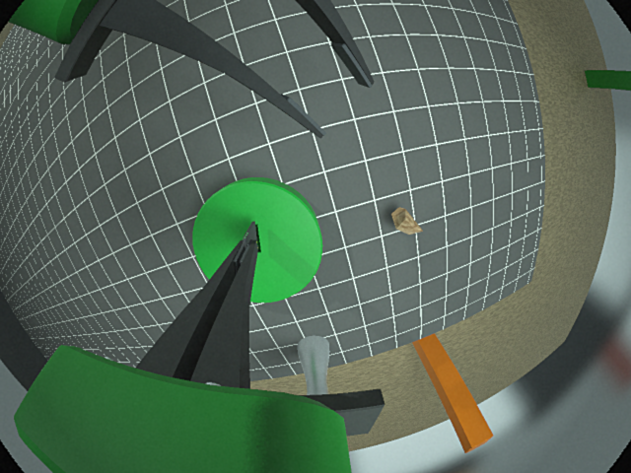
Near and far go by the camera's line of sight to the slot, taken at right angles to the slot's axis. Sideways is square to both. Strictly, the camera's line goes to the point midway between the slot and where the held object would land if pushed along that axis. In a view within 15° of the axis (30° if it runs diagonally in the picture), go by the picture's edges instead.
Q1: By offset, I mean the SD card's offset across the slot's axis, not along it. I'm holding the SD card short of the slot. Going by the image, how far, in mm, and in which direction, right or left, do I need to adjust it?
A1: 3 mm, right
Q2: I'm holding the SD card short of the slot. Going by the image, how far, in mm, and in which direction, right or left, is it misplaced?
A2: 3 mm, left
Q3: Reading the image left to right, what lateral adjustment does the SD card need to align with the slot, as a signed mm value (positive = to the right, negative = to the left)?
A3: +3 mm
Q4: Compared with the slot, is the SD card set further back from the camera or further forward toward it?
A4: Further forward
